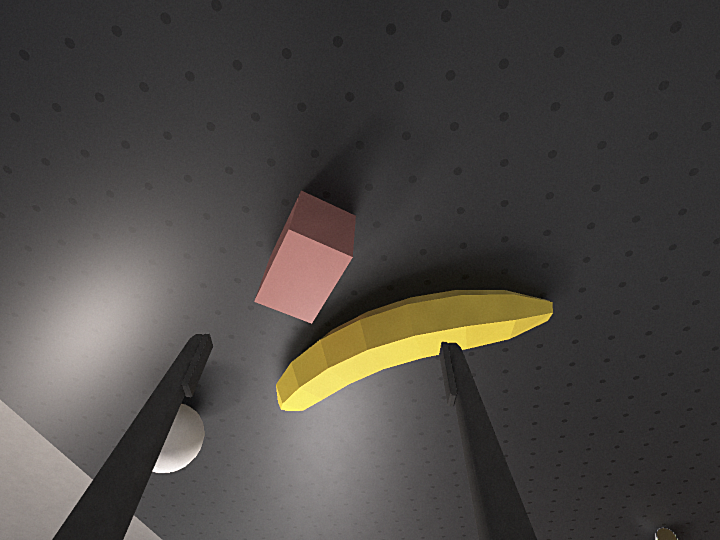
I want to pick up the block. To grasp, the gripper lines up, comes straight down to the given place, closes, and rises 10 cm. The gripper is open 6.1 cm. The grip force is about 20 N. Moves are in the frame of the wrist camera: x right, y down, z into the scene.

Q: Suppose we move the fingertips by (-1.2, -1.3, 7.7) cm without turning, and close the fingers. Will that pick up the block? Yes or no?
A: No

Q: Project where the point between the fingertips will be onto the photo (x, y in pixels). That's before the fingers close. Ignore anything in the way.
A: (313, 285)
